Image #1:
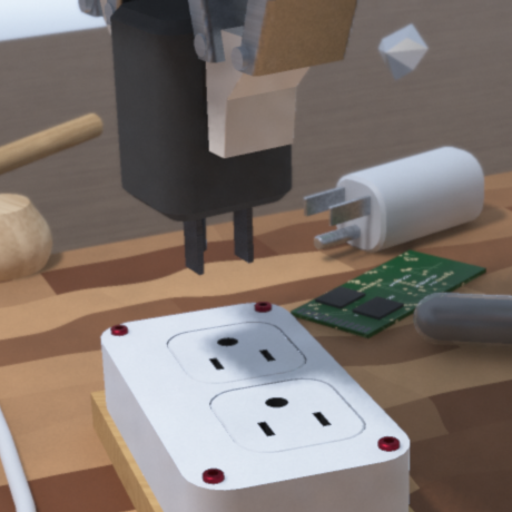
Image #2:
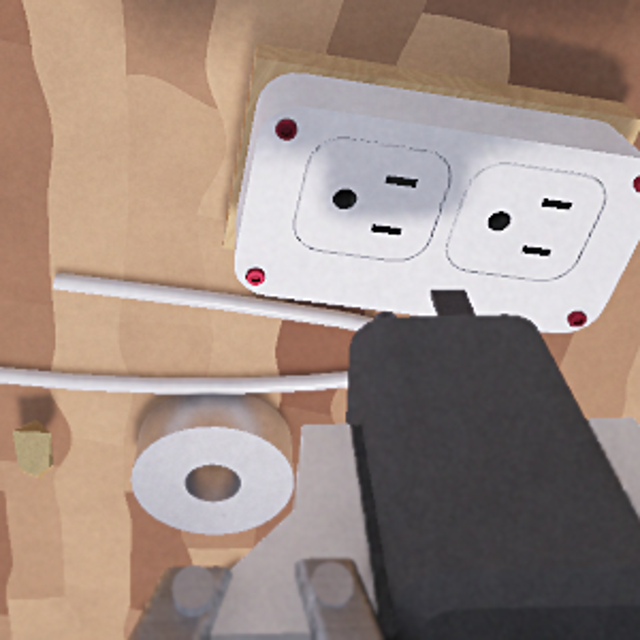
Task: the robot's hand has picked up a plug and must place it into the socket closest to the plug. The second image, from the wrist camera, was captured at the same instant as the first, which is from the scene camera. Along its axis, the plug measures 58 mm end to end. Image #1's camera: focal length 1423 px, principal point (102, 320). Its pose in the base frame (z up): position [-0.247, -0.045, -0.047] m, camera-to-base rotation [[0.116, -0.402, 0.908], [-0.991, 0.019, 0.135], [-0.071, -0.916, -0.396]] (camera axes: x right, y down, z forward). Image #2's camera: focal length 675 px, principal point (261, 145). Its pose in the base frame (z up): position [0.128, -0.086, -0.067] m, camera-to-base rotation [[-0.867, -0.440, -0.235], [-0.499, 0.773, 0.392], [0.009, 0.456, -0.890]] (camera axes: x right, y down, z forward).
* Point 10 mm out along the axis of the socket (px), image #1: (233, 313)
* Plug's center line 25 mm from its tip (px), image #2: (450, 428)
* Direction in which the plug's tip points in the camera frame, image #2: [-0.01, -0.46, 0.89]
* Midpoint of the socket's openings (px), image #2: (371, 202)

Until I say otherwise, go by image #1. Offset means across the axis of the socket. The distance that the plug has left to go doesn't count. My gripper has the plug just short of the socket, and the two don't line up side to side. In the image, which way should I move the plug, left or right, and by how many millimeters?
Right, 5 mm

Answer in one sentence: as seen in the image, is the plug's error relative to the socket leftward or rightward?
Its error is leftward.
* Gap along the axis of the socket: 27 mm
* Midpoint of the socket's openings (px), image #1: (235, 351)
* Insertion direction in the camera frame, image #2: [-0.01, -0.46, 0.89]
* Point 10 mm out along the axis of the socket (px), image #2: (378, 228)
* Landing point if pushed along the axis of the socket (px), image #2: (390, 234)
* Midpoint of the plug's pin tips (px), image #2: (416, 318)

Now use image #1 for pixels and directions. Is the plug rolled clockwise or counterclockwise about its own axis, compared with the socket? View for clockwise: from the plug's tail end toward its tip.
Counterclockwise

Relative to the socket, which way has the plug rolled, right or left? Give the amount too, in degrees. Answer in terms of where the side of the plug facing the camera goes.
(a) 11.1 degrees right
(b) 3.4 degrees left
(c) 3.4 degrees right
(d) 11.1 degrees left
a
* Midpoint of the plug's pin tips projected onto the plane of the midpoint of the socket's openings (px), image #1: (213, 366)
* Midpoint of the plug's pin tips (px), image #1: (209, 258)

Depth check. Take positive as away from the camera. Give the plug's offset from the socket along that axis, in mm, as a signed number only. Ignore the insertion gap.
-8

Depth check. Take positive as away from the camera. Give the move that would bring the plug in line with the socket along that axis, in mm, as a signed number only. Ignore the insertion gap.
+8
